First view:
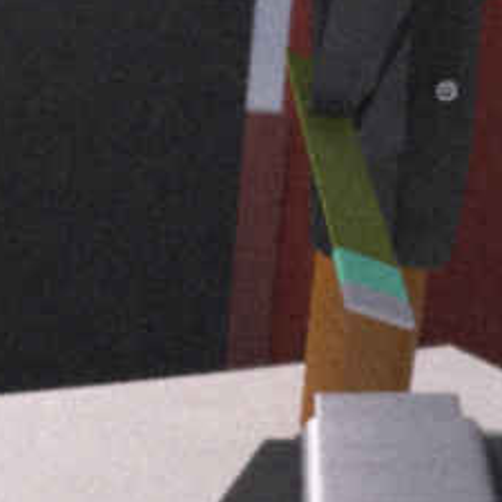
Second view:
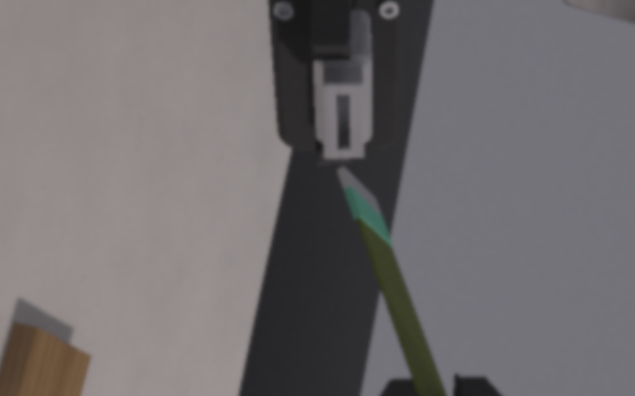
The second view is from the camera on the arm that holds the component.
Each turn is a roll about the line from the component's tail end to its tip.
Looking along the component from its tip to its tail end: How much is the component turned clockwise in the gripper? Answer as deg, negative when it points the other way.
29.8
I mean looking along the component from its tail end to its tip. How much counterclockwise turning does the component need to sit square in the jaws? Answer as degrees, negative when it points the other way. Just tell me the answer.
-29.8
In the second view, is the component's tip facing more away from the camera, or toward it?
away
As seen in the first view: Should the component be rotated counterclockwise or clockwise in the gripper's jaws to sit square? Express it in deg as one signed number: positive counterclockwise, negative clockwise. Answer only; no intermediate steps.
29.8
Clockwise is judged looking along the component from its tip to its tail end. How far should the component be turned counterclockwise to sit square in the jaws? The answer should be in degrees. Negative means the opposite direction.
29.8
